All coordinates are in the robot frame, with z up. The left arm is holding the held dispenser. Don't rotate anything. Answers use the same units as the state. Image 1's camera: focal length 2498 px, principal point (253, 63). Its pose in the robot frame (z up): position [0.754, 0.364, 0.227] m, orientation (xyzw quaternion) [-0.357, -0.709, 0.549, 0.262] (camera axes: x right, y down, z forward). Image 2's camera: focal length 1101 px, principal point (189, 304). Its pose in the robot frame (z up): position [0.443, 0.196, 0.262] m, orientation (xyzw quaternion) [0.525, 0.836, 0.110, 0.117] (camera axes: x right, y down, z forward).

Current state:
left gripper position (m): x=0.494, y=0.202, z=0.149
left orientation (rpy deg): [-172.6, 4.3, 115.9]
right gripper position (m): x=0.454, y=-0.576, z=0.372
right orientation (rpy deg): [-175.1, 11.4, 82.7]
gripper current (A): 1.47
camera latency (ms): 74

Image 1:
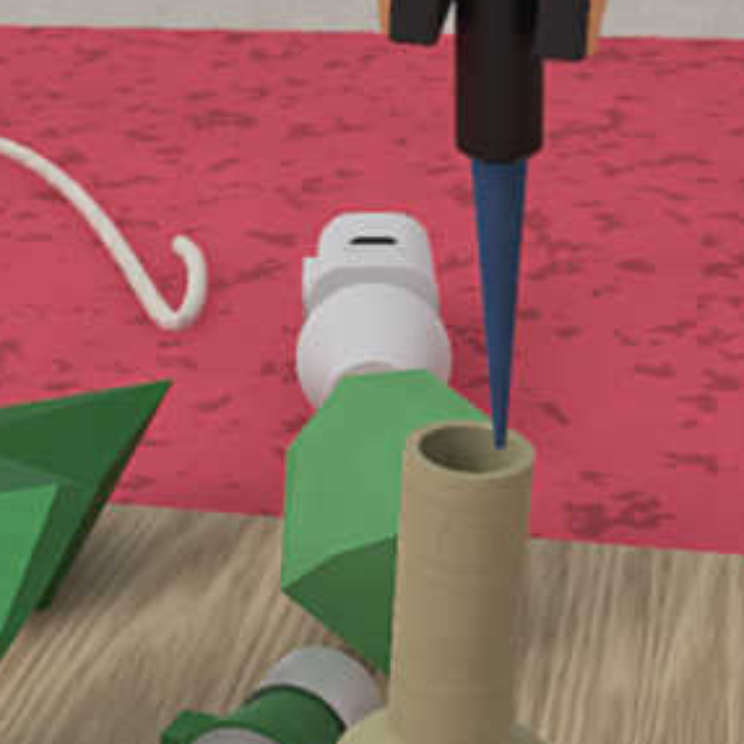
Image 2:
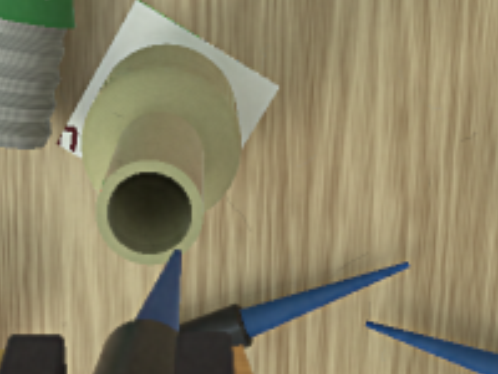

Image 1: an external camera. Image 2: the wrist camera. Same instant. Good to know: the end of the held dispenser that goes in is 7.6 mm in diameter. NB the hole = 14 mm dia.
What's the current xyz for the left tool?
x=0.494, y=0.202, z=0.149

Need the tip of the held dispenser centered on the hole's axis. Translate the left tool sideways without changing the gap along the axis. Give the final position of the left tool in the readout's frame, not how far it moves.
x=0.491, y=0.195, z=0.150

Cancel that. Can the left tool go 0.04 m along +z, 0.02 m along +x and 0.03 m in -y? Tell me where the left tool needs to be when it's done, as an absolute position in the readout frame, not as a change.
x=0.514, y=0.172, z=0.189
